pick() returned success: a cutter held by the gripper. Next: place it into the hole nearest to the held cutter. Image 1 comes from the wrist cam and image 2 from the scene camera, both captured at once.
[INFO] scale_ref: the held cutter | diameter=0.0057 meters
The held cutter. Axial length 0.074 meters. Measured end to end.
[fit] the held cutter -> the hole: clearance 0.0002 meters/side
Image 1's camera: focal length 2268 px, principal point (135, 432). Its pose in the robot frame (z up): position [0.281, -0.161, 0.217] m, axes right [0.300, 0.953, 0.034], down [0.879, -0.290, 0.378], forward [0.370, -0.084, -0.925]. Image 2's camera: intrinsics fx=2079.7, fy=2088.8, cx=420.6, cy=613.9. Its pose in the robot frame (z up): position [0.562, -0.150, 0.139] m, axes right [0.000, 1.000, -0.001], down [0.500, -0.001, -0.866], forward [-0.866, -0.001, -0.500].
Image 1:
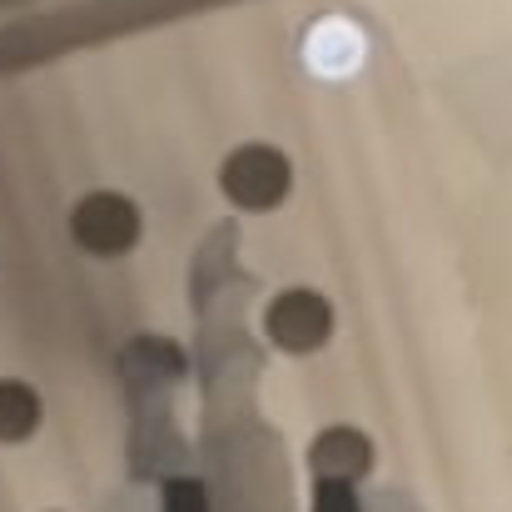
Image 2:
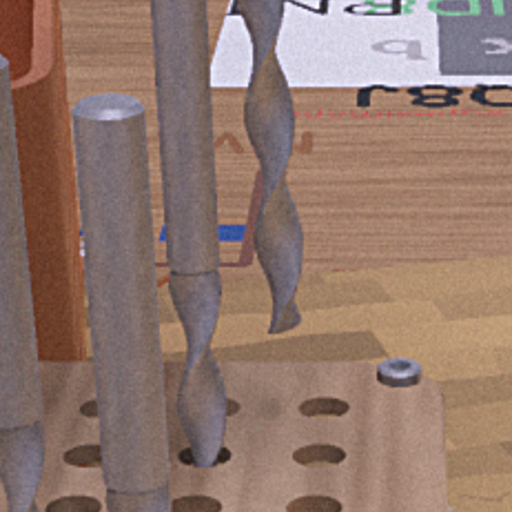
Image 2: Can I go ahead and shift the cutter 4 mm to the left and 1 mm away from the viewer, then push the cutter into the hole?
Not yet. That move goes the wrong way. Tilt the cutter's tail end 2° to the right, pivoting on its leading end. Move the cutter 4 mm to the right and 1 mm away from the viewer. Then guide it straight in.
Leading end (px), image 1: (221, 249)
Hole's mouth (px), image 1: (256, 178)
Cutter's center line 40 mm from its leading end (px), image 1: (244, 458)
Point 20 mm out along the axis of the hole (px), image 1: (278, 253)
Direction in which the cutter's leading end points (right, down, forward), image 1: [0.00, -0.40, 0.92]
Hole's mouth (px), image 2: (324, 407)
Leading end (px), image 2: (285, 325)
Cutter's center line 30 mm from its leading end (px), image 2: (265, 67)
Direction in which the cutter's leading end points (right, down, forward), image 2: [0.04, 0.86, 0.51]
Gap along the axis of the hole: 11 mm
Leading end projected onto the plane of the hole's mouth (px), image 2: (288, 412)
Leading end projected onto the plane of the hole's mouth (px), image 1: (212, 208)
